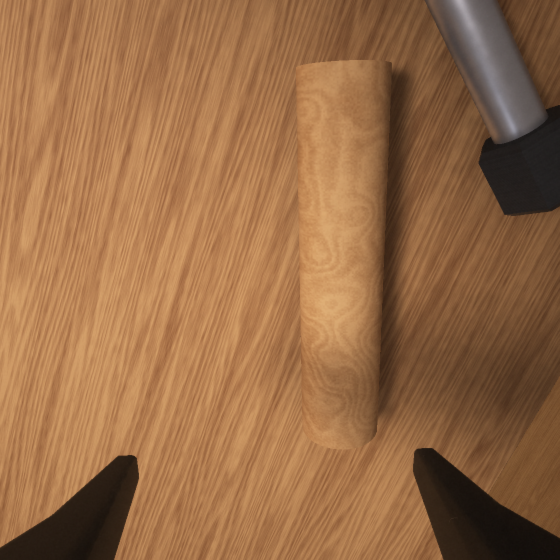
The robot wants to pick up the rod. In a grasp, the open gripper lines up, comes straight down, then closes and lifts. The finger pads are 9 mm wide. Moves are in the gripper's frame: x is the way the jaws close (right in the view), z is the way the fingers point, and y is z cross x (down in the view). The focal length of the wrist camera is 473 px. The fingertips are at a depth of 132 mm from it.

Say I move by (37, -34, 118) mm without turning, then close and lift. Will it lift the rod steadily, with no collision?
Yes.

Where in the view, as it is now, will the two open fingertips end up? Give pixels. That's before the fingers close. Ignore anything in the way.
(268, 242) and (424, 239)
